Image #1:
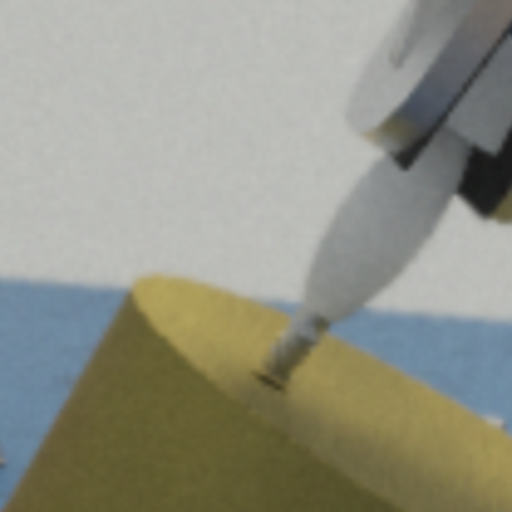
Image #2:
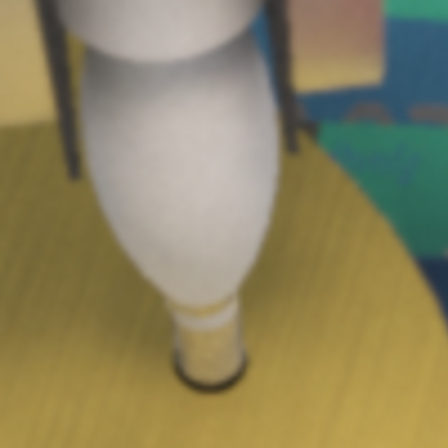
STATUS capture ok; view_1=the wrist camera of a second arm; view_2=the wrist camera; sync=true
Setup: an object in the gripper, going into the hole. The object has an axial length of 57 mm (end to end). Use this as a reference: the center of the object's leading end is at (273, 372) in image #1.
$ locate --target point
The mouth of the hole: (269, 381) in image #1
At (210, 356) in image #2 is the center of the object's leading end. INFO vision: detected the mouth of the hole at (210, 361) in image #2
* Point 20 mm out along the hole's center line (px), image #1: (359, 231)
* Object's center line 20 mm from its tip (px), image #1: (377, 231)
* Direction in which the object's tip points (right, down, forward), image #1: [-0.54, 0.80, 0.27]
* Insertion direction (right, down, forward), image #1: [-0.47, 0.85, 0.24]
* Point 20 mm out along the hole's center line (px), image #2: (212, 173)
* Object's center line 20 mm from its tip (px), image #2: (183, 151)
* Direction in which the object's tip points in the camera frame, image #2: [-0.02, 0.50, 0.86]
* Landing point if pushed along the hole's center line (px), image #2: (210, 365)
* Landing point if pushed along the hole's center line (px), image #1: (268, 380)
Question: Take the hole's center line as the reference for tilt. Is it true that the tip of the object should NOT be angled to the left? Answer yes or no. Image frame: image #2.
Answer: no
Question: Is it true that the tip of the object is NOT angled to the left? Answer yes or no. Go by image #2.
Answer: yes
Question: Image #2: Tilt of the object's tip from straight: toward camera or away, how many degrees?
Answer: Toward, 3°
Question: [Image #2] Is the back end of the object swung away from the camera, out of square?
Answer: Yes
